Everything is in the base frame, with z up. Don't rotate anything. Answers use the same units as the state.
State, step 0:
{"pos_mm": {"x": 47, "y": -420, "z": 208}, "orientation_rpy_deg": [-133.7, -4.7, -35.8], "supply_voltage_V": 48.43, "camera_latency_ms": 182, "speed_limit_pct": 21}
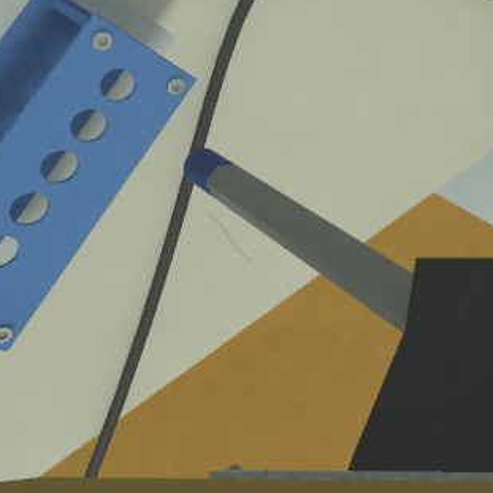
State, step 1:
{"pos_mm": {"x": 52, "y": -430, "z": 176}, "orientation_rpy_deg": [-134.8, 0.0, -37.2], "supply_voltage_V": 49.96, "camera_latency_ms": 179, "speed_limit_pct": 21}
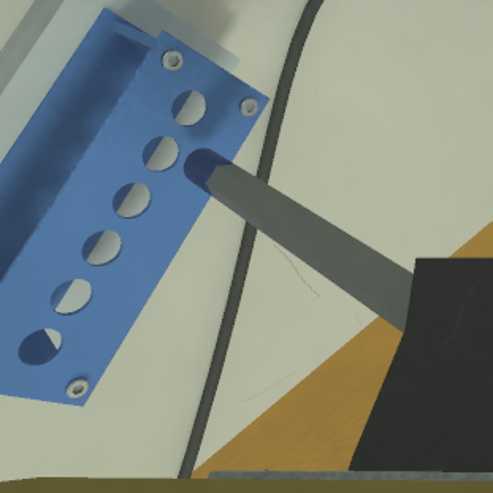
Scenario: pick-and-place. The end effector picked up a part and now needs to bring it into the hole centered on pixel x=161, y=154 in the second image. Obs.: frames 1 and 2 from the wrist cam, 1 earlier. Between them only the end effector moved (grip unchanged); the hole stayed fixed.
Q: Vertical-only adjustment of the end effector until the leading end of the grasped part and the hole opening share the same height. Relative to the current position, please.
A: {"x": 0, "y": 0, "z": -12}
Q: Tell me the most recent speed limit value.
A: 21%
